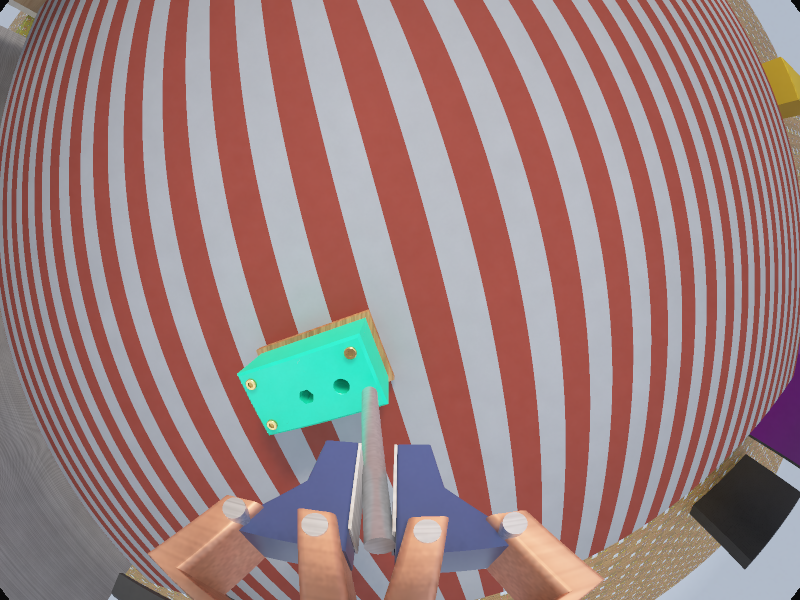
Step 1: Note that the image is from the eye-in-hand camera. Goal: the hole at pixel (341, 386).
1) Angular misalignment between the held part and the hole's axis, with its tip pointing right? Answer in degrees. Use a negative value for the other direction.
-5

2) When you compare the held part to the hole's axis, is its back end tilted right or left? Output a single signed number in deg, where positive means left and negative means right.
-5

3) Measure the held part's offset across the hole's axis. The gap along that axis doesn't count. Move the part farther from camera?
Yes

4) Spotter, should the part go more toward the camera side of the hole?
No
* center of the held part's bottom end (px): x=369, y=393
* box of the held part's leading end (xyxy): [361, 386, 377, 400]
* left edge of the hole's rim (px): x=333, y=384
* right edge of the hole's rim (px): x=349, y=388
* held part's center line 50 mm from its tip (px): x=375, y=495
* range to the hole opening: 11.8 cm
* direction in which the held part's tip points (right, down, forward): [-0.11, -0.16, 0.98]
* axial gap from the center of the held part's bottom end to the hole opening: 0.0069 m
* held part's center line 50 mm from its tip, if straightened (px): x=356, y=494
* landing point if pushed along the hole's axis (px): x=370, y=385
